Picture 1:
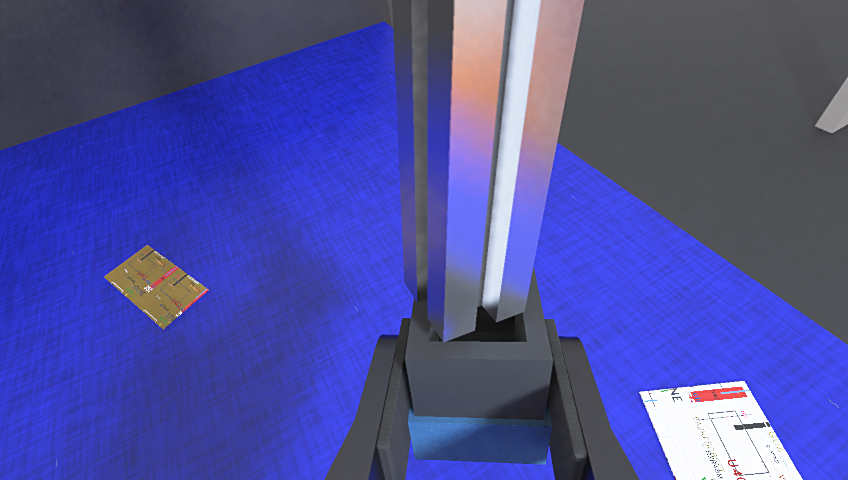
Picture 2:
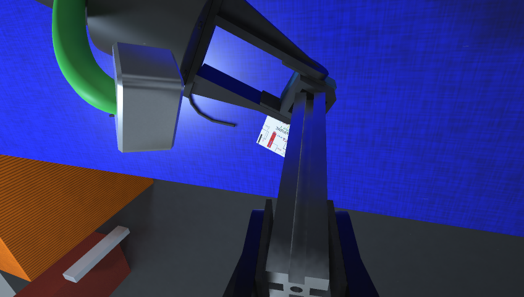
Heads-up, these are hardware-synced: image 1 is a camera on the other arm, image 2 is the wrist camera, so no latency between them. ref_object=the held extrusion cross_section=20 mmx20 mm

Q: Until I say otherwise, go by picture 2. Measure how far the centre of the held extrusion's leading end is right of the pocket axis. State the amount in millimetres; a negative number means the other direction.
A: 1.8
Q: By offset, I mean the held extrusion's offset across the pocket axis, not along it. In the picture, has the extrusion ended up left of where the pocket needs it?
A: No
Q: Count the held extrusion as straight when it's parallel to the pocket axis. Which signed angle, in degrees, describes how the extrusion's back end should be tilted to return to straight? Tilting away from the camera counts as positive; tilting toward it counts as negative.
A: -4°
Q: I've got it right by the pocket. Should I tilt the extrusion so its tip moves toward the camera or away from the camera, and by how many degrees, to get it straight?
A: Tip away from the camera, 4°
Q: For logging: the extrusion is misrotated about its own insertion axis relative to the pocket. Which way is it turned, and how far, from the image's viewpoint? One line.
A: counterclockwise 30 degrees
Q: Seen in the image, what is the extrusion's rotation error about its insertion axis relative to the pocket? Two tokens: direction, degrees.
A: anticlockwise 30
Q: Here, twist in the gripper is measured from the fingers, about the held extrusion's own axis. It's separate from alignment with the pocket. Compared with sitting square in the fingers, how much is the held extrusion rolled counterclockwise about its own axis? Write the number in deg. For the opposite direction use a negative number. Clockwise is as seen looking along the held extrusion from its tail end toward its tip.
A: -1
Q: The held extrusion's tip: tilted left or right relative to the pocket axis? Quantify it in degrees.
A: Right, 2 deg
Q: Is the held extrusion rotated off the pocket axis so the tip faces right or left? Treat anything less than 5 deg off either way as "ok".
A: ok
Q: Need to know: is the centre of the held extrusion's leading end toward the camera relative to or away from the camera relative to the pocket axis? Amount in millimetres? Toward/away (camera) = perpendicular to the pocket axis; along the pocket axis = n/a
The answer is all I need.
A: Toward, 2.6 mm
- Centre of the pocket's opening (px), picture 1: [476, 306]
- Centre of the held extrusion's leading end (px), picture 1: [461, 296]
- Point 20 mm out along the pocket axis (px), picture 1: [475, 235]
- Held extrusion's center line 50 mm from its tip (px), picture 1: [477, 63]
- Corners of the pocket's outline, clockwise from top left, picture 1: [434, 277], [517, 277], [527, 342], [428, 341]
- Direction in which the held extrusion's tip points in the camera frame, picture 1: [0.00, 0.81, 0.58]
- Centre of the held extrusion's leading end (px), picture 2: [309, 105]
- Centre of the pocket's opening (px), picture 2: [307, 106]
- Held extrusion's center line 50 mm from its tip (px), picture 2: [306, 149]
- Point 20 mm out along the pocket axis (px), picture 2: [307, 120]
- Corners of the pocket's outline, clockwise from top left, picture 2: [302, 88], [327, 102], [311, 124], [287, 111]
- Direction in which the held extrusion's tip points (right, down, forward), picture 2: [0.18, -0.62, 0.76]
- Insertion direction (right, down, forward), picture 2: [0.14, -0.57, 0.81]
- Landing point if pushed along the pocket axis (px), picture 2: [309, 103]
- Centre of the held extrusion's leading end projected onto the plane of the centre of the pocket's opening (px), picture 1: [462, 306]
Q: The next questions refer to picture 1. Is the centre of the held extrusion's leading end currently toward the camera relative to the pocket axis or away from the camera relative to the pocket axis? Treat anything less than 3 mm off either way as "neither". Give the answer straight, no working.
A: neither
